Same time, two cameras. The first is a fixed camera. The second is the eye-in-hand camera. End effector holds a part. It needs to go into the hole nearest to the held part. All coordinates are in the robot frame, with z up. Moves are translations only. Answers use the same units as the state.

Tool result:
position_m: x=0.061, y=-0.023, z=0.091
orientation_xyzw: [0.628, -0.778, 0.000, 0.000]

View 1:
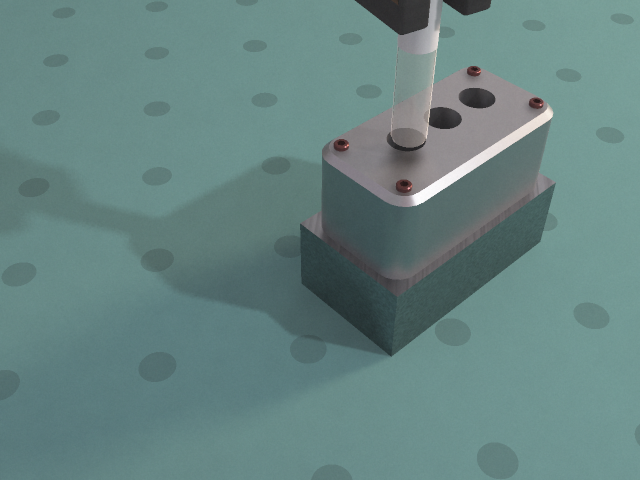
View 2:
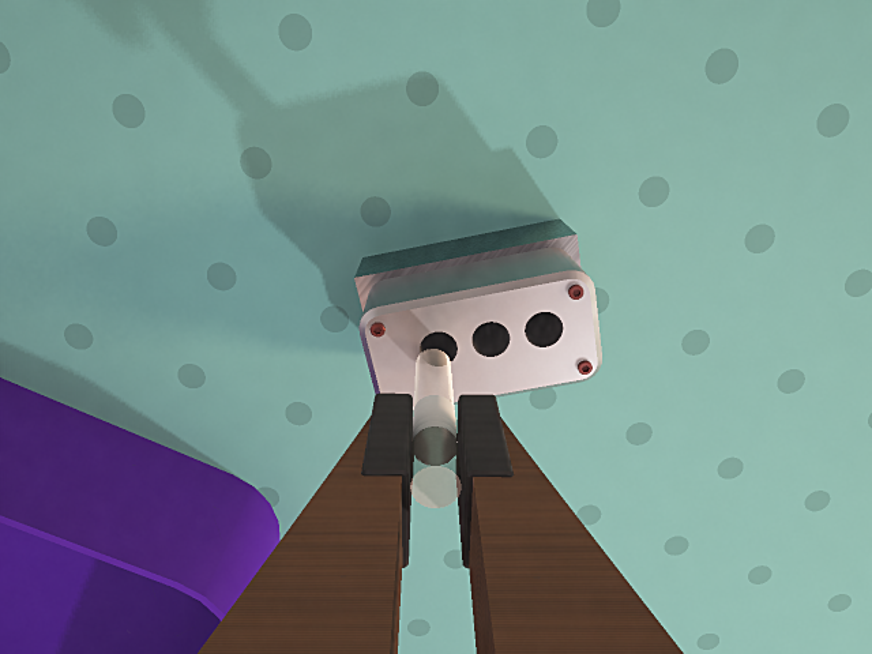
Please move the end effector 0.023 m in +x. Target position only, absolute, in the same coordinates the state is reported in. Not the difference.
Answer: x=0.084, y=-0.023, z=0.091
